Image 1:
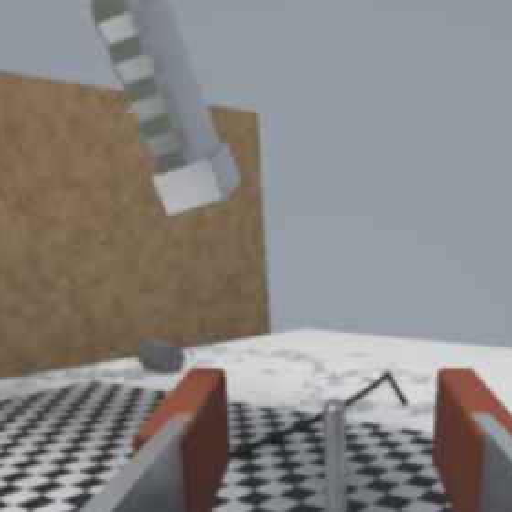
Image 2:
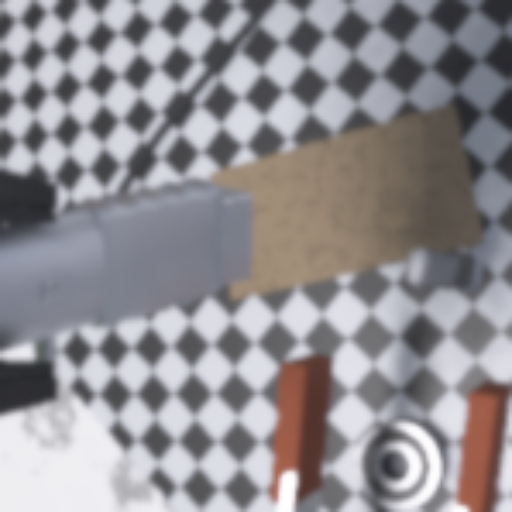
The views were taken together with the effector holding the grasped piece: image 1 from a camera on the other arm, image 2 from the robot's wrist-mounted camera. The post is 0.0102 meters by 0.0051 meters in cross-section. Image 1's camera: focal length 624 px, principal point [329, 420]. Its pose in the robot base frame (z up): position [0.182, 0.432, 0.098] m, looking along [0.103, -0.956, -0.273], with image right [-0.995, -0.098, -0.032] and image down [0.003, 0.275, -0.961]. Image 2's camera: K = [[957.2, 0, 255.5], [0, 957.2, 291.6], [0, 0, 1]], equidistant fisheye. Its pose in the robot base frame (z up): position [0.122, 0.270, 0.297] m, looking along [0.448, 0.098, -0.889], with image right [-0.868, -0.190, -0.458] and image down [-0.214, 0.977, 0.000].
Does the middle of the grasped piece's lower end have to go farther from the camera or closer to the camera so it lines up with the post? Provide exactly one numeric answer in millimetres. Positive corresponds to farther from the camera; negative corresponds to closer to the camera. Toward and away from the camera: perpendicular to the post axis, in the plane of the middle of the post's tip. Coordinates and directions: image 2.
-28.7
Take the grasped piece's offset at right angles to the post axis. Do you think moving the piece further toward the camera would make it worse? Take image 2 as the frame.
No
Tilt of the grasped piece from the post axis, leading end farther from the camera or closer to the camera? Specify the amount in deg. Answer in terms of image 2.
Closer, 15 degrees
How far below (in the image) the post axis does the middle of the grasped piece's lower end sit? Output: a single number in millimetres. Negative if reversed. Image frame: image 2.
-4.3
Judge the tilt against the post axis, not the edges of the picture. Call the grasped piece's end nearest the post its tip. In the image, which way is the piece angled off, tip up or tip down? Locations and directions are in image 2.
Tip up
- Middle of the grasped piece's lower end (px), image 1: [205, 198]
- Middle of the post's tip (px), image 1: [333, 401]
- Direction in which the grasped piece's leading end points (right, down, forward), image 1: [0.28, 0.82, 0.50]
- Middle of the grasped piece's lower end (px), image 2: [229, 230]
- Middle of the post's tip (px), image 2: [416, 267]
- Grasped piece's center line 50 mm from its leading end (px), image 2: [47, 277]
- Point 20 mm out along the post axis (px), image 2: [390, 265]
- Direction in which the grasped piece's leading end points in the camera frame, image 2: [0.68, -0.22, 0.70]
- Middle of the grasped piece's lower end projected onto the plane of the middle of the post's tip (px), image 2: [317, 240]
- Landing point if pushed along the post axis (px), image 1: [222, 401]
